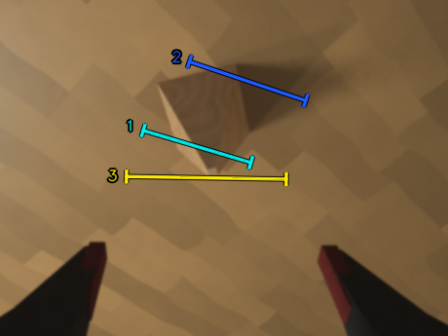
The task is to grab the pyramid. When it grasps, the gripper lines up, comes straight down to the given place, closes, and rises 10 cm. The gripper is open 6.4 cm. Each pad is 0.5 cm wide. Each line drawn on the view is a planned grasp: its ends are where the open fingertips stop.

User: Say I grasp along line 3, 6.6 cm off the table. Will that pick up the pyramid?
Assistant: No
